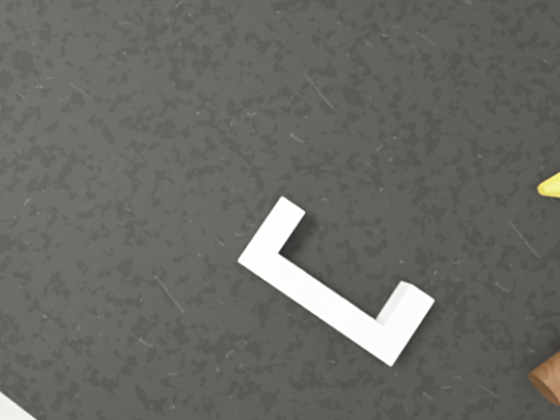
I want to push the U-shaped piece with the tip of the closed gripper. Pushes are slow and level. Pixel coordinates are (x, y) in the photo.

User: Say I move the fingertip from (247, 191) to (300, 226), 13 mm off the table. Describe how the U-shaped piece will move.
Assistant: It slides, and turns clockwise by about 10° (seen from above).
